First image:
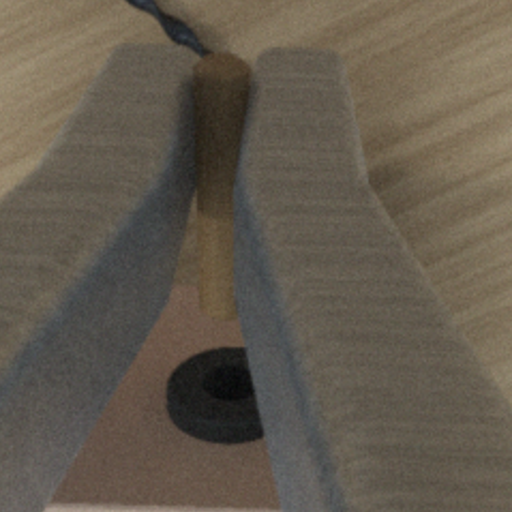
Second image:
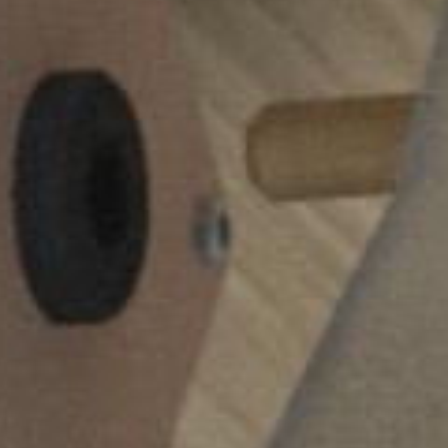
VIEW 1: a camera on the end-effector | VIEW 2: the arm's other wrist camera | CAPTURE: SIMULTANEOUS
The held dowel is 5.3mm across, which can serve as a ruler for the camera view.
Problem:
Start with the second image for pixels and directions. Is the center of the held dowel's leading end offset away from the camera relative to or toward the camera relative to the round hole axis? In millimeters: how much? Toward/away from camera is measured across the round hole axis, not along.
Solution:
1.0 mm away
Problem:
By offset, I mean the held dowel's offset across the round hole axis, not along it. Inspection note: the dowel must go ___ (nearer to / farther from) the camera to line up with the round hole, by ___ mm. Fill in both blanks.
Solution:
Nearer to, 1.0 mm
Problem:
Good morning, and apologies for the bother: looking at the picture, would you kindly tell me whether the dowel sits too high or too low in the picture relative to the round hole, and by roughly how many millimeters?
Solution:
Too high, by 1.6 mm
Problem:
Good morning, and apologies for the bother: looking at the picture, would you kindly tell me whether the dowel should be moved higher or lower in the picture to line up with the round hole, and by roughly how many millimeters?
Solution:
Lower, by 1.6 mm
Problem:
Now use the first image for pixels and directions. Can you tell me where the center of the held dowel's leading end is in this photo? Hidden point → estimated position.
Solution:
x=225, y=311
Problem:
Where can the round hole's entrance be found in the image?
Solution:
x=231, y=382
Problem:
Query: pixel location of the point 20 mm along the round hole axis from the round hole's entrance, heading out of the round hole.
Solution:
x=229, y=214
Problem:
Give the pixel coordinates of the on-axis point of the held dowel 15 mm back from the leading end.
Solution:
x=223, y=182
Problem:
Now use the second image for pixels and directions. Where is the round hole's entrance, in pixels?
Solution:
x=108, y=194
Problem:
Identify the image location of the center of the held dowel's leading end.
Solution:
x=254, y=154
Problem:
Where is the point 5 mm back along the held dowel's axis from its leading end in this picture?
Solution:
x=347, y=147
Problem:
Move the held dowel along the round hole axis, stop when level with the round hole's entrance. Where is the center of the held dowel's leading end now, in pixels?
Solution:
x=114, y=163
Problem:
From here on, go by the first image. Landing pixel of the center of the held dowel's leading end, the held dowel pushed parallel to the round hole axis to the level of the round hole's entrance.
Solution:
x=226, y=371
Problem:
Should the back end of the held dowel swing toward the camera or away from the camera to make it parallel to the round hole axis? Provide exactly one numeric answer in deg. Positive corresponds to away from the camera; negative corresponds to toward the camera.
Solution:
-0.1
